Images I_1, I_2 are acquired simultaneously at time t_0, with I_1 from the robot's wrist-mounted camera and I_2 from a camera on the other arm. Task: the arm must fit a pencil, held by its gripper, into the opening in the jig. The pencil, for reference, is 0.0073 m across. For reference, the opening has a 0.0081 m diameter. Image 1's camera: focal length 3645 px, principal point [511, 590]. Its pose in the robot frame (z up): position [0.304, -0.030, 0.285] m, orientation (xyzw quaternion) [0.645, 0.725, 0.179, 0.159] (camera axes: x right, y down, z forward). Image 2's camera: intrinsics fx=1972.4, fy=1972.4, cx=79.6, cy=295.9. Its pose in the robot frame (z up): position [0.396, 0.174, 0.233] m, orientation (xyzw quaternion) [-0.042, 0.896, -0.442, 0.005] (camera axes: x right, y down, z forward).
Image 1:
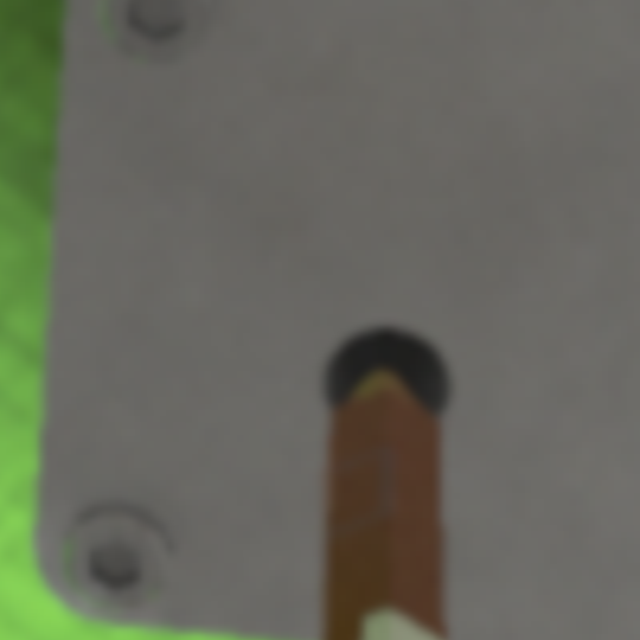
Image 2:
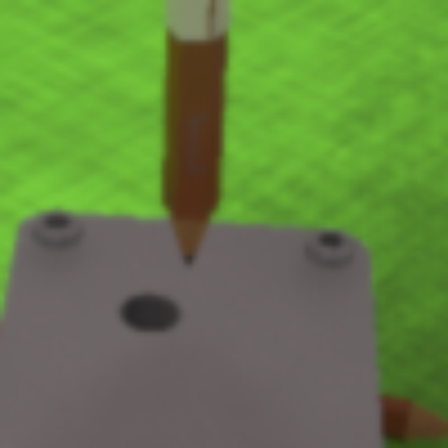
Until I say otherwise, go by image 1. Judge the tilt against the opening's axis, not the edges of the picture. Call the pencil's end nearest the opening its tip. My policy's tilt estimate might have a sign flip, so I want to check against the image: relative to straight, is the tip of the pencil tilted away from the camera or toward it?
The tip is tilted toward the camera.
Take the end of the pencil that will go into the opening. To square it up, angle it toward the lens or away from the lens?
Away from the lens
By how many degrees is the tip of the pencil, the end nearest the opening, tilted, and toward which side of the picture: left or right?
2.0° to the left
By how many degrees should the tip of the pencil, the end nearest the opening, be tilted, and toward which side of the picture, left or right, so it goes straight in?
2.0° to the right
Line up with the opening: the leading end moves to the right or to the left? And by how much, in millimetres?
right, 0.4 mm
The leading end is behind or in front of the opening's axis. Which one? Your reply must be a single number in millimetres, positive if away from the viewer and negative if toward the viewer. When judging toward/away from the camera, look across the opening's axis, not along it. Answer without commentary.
-4.5
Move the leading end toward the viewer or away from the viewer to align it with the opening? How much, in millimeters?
away, 4.5 mm
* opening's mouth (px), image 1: [386, 385]
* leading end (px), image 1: [382, 371]
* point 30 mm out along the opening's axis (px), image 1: [370, 610]
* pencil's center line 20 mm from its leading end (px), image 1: [382, 530]
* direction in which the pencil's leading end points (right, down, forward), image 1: [-0.03, -0.49, 0.87]
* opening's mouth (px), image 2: [150, 313]
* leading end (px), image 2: [188, 264]
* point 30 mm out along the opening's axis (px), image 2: [162, 115]
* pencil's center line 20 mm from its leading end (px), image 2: [193, 134]
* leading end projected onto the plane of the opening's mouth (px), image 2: [184, 313]
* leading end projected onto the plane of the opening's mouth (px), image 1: [386, 320]
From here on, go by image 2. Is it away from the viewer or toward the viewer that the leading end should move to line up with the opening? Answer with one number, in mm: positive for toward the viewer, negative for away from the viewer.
0.5
